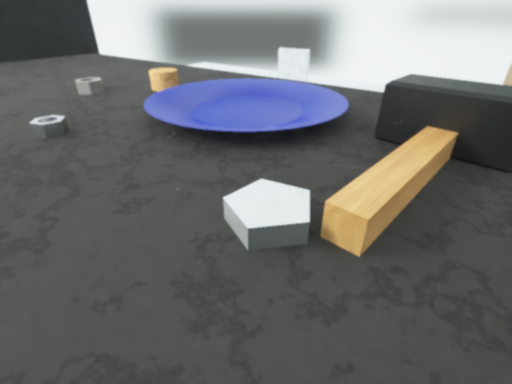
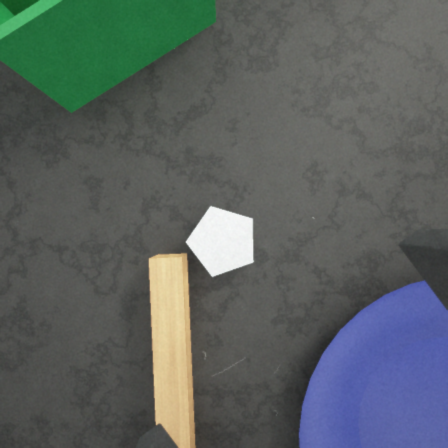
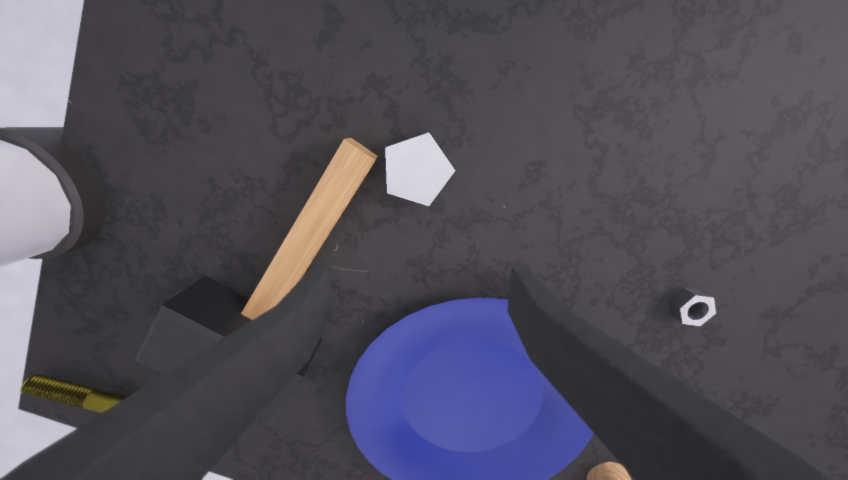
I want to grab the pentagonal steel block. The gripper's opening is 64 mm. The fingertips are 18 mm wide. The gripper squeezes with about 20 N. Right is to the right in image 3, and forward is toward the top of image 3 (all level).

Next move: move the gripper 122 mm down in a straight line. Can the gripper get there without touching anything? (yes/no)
yes
